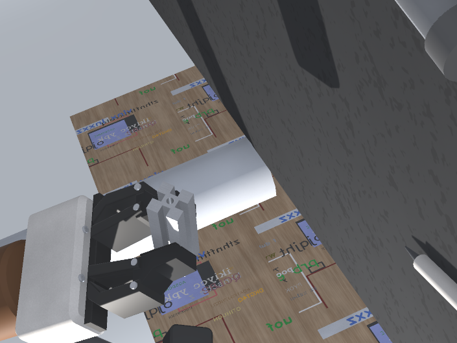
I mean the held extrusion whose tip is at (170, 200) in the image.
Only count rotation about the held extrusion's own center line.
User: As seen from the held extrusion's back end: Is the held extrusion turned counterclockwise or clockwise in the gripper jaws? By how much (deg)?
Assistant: counterclockwise, 28 degrees

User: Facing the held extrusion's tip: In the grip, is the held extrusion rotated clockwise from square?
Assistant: yes

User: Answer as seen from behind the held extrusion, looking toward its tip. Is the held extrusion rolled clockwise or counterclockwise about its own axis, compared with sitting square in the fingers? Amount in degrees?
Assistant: counterclockwise, 28 degrees
